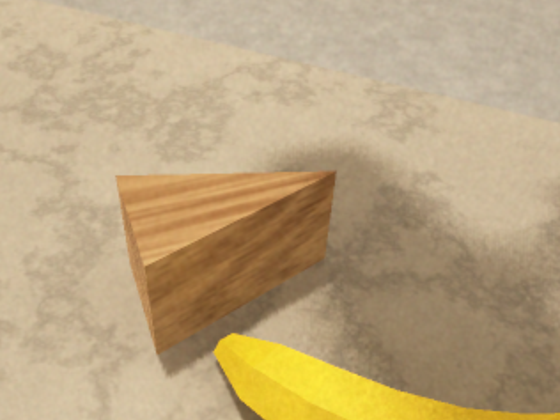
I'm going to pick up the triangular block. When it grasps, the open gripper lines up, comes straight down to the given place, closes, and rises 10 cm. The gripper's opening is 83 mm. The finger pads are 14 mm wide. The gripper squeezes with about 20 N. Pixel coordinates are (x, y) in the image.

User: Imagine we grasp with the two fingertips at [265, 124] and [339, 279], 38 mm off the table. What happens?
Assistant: It's held firmly, and lifts cleanly.
